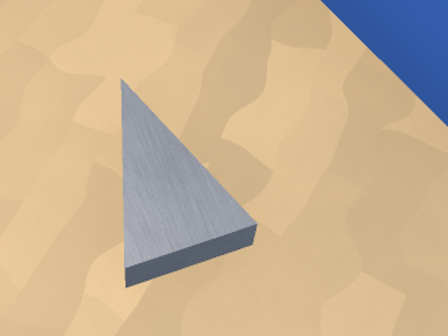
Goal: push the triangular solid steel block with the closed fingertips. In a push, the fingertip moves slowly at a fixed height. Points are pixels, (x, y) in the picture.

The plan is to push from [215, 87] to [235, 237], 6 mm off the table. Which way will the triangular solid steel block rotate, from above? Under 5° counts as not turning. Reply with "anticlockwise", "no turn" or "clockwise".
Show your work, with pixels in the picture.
In the picture, it goes mostly down.
The center of mass is at [165, 195].
The push's line passes right of the center of mass.
Pushing down, right of the center of mass, turns it clockwise.
Answer: clockwise
